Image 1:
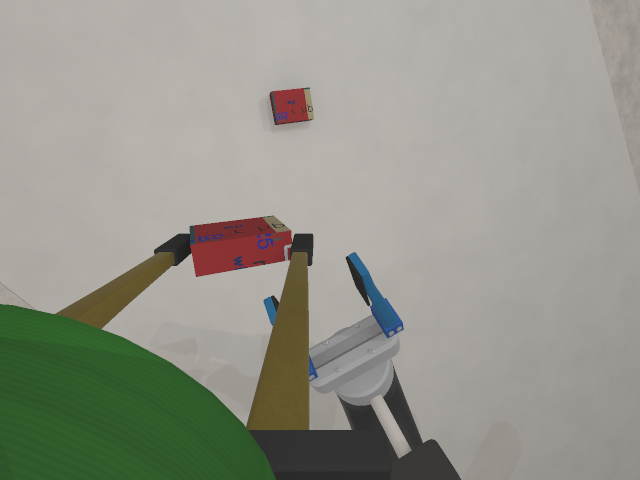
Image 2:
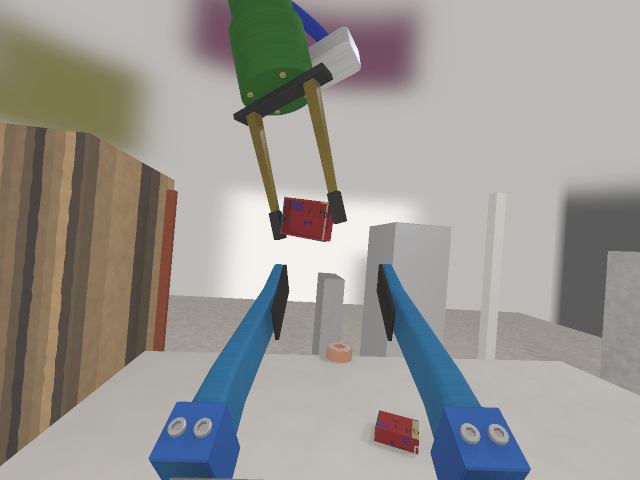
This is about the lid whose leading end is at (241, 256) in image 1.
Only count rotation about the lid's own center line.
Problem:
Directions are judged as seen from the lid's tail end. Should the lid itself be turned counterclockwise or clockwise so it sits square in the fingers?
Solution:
Clockwise
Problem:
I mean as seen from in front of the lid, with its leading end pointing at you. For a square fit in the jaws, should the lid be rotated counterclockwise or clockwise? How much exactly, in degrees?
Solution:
22 degrees counterclockwise
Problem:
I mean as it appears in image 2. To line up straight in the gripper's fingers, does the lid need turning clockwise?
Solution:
No
